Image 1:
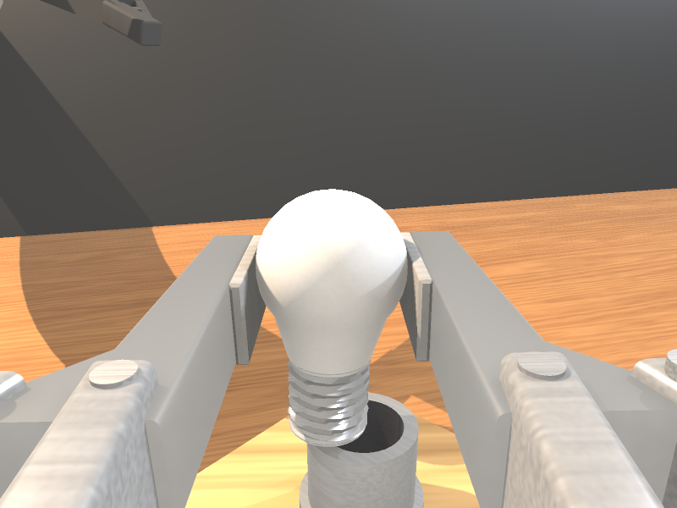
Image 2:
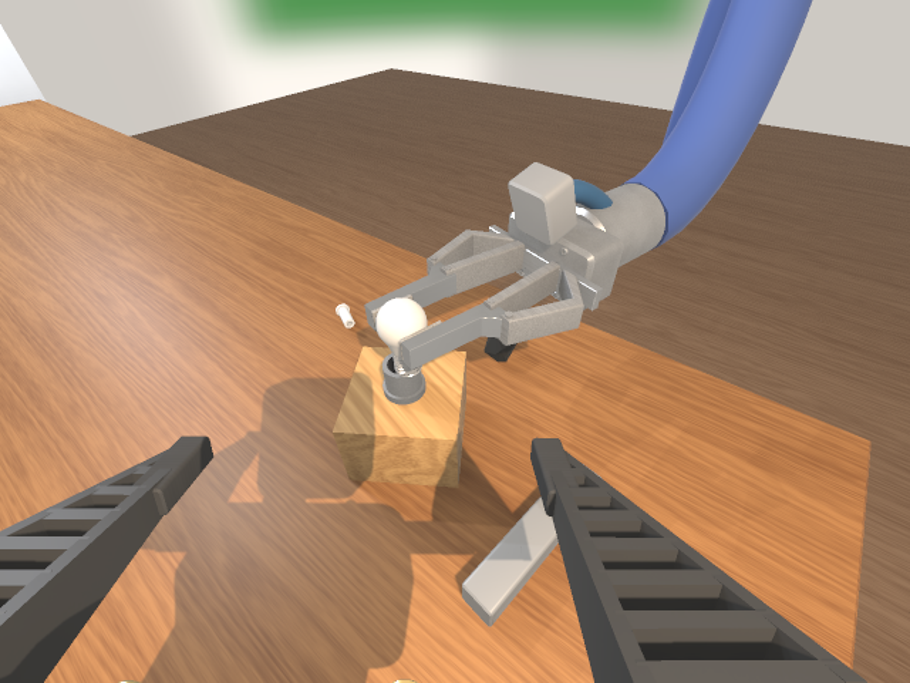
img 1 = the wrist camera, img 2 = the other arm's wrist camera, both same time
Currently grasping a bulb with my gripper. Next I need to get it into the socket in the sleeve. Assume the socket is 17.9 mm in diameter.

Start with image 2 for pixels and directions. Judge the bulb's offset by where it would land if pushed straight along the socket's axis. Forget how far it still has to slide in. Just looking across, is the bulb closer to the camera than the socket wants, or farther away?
closer
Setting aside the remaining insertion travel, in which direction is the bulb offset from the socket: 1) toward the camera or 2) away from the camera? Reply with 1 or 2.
1
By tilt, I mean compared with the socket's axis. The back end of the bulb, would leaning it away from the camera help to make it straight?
No
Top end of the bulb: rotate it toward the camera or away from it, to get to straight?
Toward
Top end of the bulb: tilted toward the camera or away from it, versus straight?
Away
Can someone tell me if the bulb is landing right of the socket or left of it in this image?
It's landing right of it.
